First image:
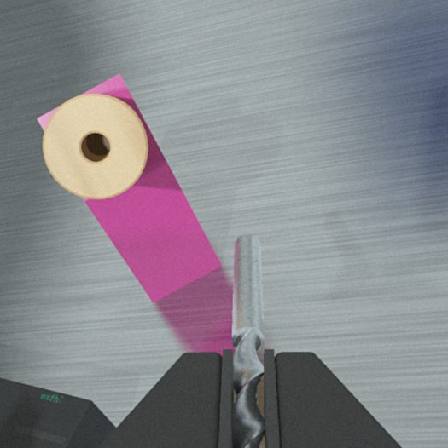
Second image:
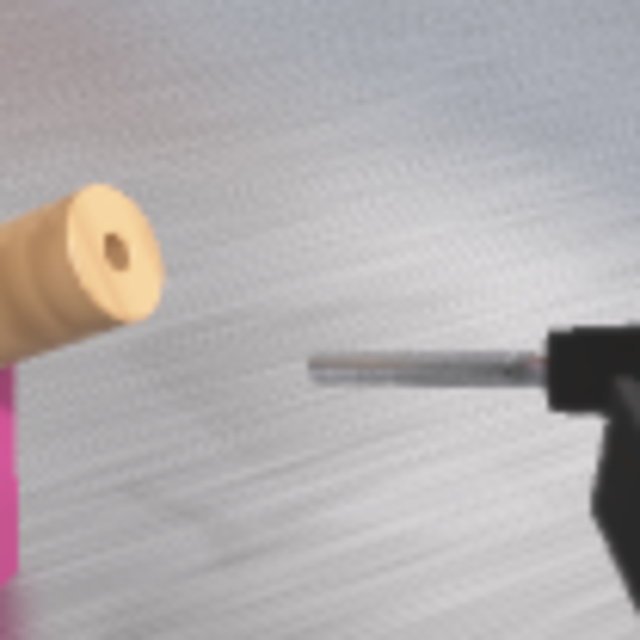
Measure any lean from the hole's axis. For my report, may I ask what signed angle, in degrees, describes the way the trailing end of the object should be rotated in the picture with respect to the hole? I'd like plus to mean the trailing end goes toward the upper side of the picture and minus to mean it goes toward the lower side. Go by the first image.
+15°

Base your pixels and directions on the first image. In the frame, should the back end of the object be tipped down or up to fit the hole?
up

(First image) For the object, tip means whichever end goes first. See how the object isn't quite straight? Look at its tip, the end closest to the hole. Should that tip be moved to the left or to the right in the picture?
Left

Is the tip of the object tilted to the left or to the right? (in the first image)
The tip is tilted to the right.

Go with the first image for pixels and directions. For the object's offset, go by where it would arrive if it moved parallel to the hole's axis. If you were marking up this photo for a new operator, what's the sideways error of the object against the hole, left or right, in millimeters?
Right, 25.1 mm

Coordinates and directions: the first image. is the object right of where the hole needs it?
yes

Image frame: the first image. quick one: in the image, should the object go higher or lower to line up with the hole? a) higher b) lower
a

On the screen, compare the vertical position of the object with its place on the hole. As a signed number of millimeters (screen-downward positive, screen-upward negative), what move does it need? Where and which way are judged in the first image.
-15.8 mm

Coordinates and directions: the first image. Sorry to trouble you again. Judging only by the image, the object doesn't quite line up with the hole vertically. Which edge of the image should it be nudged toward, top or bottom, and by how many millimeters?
Top, 15.8 mm
